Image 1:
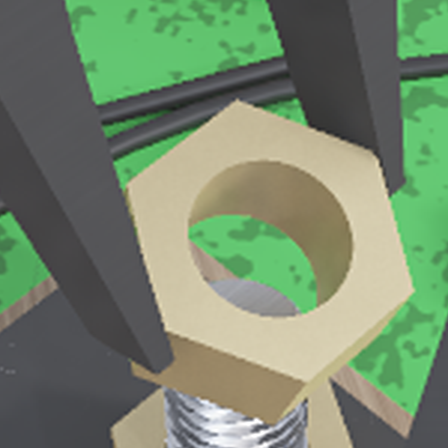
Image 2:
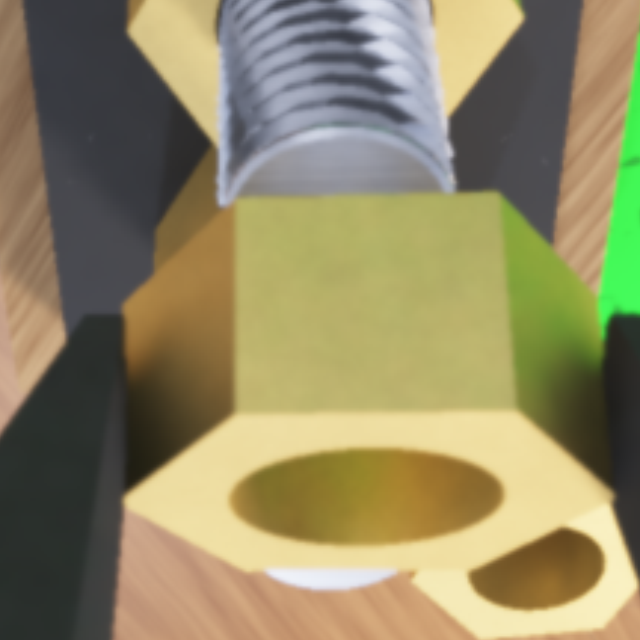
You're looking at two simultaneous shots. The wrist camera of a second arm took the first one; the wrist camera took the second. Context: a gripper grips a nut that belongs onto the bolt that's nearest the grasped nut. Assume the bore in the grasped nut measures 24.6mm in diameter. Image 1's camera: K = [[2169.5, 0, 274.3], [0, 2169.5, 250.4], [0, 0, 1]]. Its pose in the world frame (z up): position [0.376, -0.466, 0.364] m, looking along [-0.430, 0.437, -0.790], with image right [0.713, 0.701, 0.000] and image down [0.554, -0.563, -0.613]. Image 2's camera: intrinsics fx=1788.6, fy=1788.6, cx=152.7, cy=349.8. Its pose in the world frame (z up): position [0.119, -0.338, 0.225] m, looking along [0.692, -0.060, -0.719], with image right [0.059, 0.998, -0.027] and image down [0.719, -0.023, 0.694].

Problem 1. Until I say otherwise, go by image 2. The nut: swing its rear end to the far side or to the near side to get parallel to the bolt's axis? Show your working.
If it were straight, the nut would be seen about 42° from end-on
It's seen about 63° from end-on
Its rear end leans 63 - 42 = 21° to the far side, so its leading end points to the near side
Answer: Near side

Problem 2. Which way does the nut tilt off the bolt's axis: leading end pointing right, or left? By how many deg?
2° right
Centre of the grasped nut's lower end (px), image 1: (239, 289)
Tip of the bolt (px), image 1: (234, 334)
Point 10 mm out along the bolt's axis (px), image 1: (233, 296)
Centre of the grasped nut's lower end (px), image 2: (358, 297)
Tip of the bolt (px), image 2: (338, 224)
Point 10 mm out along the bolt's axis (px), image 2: (343, 293)
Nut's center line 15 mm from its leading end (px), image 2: (363, 444)
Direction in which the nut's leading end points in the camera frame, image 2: [0.02, -0.90, 0.44]
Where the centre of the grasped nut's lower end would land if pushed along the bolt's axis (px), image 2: (352, 224)
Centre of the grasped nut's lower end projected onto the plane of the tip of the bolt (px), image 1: (240, 330)
